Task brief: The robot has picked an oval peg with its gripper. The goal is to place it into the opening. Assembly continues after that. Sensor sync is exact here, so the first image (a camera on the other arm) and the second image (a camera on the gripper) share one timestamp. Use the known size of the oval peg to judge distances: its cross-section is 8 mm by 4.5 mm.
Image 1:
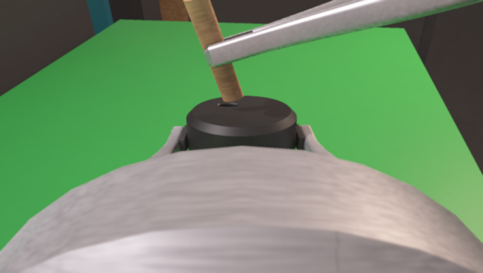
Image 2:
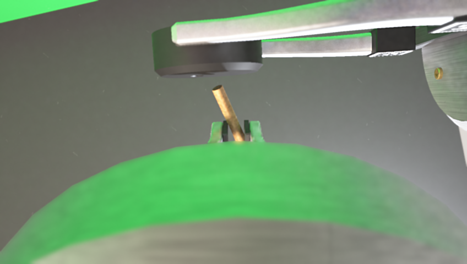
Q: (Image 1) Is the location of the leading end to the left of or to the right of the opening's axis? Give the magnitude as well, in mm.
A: right, 2.0 mm
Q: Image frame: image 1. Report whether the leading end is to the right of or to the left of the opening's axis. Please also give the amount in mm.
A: right, 2.0 mm
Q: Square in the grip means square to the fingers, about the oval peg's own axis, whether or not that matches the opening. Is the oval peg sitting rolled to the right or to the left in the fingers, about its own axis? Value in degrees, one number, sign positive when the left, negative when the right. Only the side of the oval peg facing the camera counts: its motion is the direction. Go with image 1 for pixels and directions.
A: 4
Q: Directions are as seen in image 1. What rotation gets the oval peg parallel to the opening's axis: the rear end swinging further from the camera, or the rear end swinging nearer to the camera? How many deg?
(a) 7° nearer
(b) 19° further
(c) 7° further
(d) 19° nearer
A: b
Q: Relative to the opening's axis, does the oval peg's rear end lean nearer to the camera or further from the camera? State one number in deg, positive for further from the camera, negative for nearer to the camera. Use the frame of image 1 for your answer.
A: -19
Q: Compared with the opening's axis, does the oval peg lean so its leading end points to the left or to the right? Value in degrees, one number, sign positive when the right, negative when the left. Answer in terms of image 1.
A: 16
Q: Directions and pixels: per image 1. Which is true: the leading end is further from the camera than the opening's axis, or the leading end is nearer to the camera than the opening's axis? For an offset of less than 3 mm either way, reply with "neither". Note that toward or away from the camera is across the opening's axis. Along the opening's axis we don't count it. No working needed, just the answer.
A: nearer
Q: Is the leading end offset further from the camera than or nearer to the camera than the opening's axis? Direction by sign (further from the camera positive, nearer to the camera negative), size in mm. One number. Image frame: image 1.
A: -8.5
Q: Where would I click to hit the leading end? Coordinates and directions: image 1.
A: [233, 97]
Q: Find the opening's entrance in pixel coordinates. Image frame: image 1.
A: [228, 104]
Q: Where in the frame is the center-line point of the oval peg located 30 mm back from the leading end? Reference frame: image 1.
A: [206, 25]
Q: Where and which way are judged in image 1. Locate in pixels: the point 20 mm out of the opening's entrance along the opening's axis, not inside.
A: [227, 54]
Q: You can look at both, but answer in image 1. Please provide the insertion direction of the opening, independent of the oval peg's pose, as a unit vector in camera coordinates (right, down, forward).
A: [0.01, 0.92, 0.38]
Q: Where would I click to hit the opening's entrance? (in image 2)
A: [197, 76]
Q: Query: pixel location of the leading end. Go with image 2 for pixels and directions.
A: [217, 87]
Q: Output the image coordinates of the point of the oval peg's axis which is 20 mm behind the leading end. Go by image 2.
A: [236, 130]
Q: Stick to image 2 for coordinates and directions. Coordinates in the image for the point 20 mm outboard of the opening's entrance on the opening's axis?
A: [200, 124]
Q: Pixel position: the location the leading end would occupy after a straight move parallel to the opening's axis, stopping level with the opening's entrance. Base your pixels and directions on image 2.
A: [216, 74]
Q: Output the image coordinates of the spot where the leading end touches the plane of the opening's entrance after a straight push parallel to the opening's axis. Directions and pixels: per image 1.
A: [233, 111]
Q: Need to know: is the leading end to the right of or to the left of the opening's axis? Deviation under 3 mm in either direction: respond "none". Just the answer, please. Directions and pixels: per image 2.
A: right
